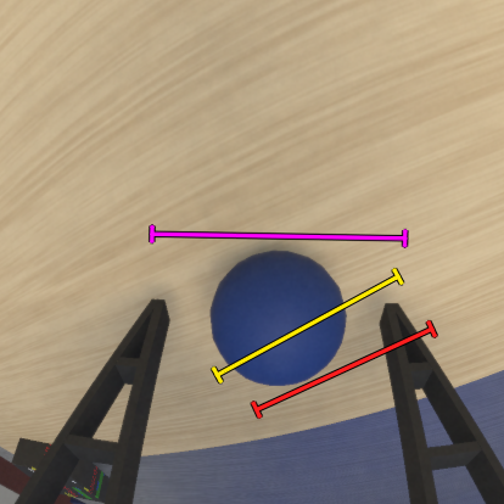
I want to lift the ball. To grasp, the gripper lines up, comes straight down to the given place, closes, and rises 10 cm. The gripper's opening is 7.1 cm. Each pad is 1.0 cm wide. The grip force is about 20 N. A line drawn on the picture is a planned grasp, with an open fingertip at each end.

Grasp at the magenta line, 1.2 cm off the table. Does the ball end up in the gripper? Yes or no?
No
